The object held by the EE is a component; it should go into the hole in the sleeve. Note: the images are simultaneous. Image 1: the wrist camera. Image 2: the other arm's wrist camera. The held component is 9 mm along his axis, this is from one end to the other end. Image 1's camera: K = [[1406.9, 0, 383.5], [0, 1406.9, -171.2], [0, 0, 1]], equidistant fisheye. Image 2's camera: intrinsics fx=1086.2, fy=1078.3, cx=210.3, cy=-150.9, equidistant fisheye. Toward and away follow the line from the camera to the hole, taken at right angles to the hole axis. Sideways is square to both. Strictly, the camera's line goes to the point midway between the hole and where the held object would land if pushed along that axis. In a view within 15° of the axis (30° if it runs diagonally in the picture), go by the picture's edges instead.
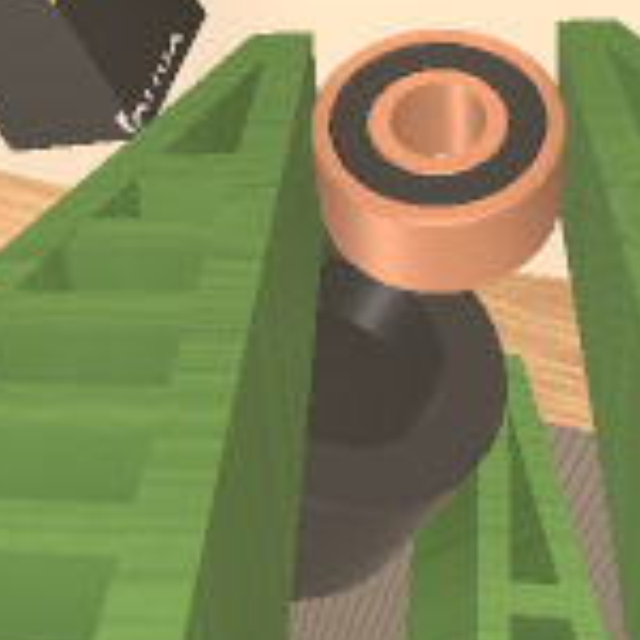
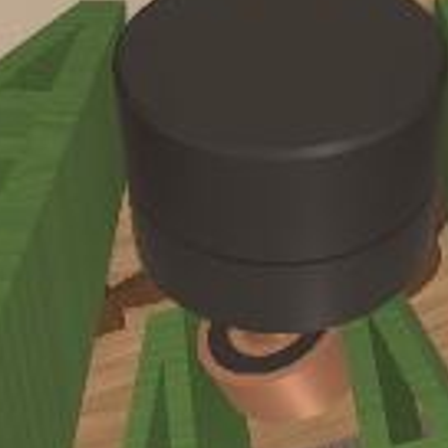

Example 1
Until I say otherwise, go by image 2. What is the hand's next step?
Tilt the component's tail end 22° left, pivoting on its leading end. Shift the component 1.7 mm right and 3.5 mm toward the camera. Then push it straight in.
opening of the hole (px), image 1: [342, 349]
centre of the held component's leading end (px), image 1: [440, 192]
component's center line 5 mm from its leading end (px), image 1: [439, 153]
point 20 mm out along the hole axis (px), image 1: [418, 226]
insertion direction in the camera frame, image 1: [-0.32, 0.75, 0.59]
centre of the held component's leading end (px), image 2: [269, 321]
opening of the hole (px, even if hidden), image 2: [283, 223]
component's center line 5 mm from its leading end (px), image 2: [284, 344]
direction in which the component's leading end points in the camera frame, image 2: [-0.41, -0.84, -0.36]
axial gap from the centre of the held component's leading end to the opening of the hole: 20.6 mm
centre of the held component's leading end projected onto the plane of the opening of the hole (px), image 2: [266, 202]
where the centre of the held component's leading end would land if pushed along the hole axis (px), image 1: [361, 320]
